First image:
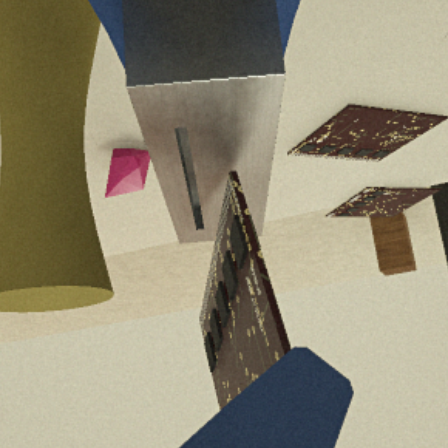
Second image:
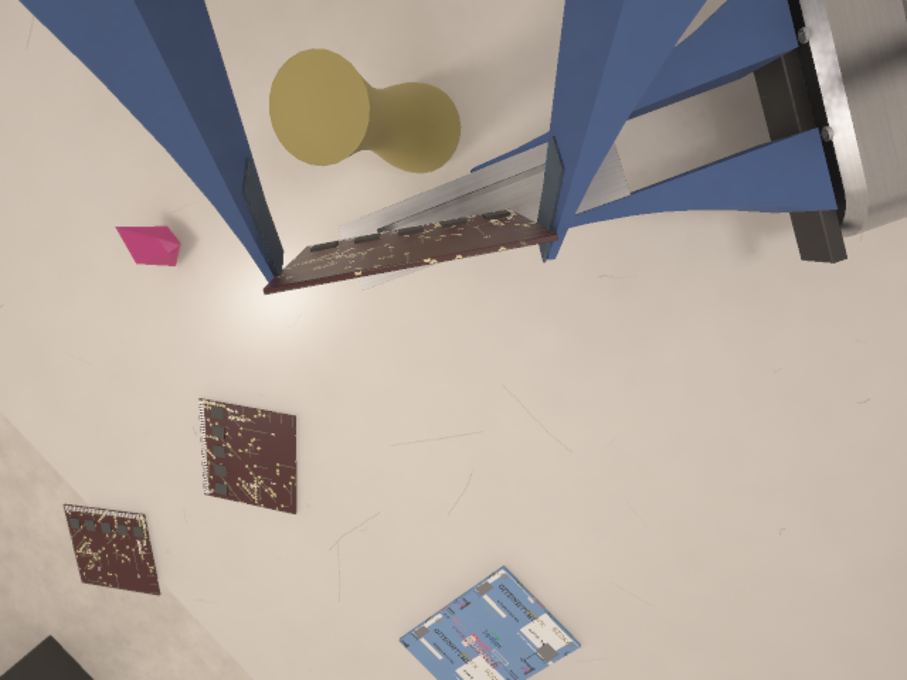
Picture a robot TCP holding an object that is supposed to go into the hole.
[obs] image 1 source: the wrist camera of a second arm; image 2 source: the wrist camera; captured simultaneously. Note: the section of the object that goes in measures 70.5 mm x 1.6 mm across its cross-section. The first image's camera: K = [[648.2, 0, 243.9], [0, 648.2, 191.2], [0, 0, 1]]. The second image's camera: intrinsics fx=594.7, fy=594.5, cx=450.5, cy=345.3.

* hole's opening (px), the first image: (192, 189)
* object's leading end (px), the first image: (214, 256)
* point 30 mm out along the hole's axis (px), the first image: (202, 317)
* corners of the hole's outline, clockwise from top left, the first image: (174, 129), (186, 128), (204, 228), (196, 229)
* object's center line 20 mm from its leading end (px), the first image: (232, 326)
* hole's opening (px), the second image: (465, 198)
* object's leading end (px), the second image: (408, 229)
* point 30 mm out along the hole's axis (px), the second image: (442, 201)
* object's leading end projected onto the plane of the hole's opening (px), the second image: (419, 226)
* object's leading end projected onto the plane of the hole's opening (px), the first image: (210, 212)

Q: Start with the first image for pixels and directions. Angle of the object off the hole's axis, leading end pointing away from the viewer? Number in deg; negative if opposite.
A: +17

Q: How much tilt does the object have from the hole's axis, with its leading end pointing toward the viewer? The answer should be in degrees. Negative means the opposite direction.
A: -17

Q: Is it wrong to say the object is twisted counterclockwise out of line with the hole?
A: Yes

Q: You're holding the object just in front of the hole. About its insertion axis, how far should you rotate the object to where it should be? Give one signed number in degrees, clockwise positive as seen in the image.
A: -11°

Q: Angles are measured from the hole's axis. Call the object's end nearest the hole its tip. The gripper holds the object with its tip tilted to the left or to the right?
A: The tip is tilted to the left.

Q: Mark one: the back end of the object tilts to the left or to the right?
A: right

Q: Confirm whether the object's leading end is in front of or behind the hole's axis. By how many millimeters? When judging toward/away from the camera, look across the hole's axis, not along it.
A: 19.5 mm behind

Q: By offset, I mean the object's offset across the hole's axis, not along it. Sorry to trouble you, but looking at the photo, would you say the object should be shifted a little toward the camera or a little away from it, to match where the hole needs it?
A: toward

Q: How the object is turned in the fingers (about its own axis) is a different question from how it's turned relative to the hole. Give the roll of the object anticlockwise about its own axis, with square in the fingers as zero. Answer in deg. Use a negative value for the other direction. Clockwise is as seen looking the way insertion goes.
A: +6

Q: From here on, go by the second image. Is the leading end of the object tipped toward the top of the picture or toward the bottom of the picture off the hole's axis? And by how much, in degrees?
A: 6 degrees up

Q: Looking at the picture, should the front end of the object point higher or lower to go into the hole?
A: lower
